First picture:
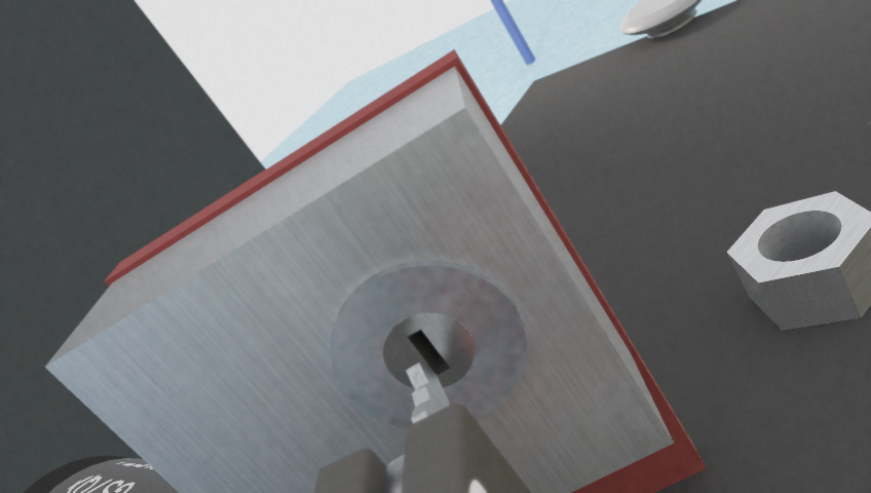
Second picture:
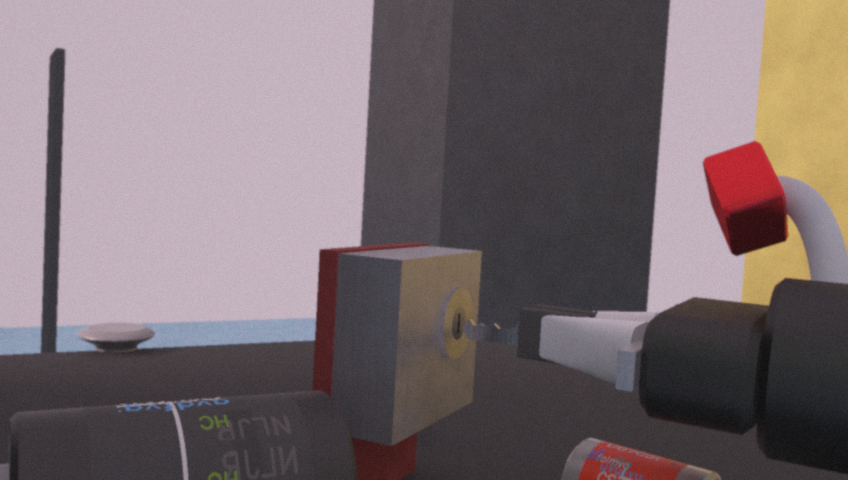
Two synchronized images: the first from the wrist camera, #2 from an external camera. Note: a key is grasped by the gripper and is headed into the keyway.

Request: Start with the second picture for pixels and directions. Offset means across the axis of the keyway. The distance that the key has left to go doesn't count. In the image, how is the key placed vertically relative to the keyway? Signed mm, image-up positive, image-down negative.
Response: -1.7 mm
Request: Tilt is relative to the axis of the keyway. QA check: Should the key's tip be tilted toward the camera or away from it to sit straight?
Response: The tip should be tilted 3° away from the camera.
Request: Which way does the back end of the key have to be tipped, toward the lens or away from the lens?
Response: Toward the lens
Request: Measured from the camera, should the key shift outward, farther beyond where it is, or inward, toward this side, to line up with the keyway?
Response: Outward
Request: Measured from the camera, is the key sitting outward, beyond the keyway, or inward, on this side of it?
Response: Inward
